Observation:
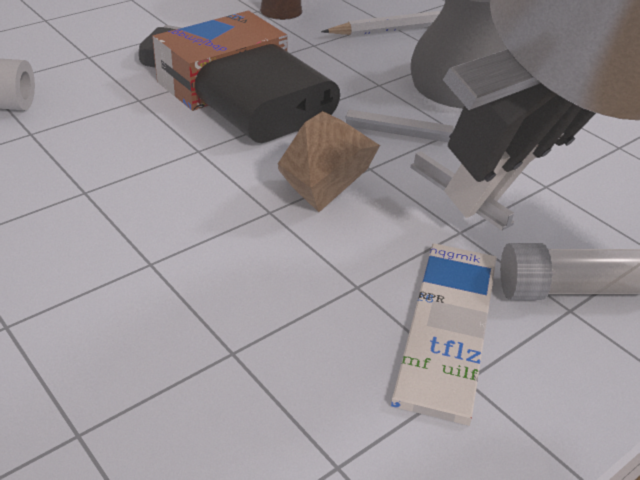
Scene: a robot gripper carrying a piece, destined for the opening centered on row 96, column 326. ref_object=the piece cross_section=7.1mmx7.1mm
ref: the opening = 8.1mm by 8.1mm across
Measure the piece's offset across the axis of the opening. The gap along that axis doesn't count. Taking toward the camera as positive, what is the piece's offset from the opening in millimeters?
6 mm
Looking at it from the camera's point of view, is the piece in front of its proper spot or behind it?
front
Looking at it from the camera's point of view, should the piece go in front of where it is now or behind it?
behind
